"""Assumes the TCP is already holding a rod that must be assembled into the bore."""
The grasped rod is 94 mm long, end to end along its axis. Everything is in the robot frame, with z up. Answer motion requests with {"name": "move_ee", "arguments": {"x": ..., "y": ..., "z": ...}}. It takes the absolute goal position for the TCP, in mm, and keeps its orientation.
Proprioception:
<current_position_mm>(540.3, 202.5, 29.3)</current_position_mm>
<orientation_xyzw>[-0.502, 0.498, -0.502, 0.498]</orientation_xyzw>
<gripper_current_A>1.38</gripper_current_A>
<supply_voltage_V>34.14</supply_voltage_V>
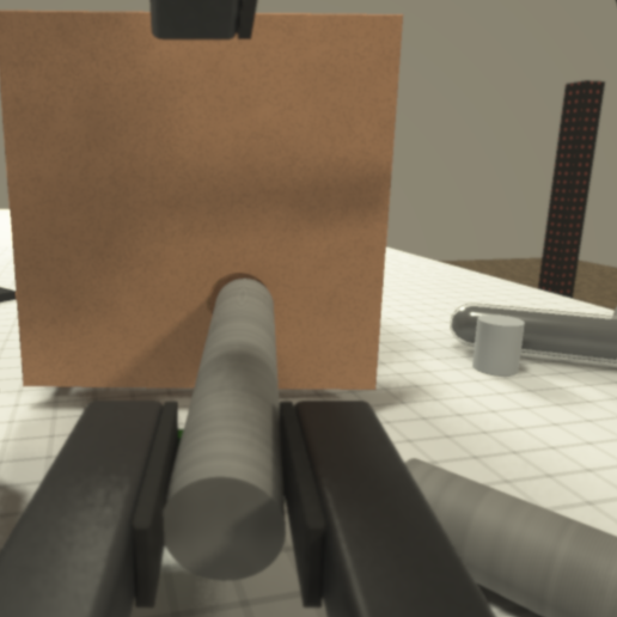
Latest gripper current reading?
1.38 A
